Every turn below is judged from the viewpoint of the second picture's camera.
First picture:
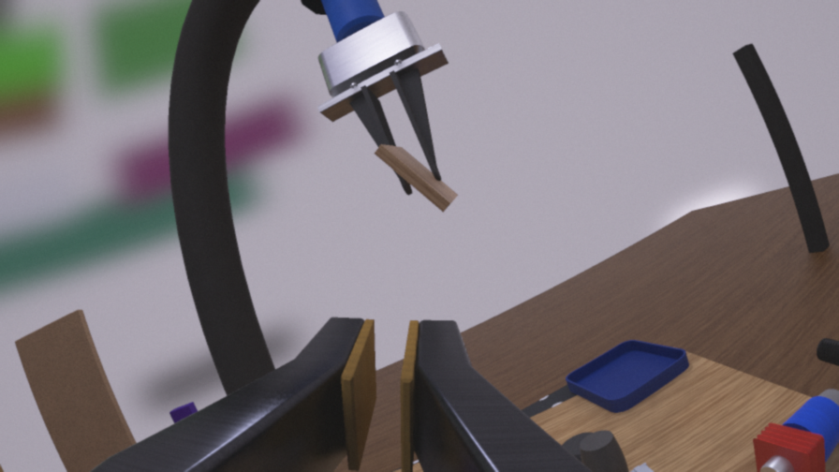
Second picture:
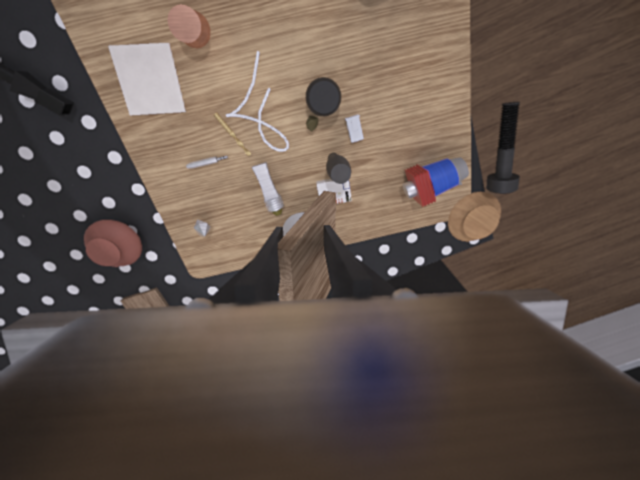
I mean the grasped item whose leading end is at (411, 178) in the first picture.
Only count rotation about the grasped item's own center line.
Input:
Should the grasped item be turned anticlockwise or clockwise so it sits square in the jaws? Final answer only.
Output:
anticlockwise
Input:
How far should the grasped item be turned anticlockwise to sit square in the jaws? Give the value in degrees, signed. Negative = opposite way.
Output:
25
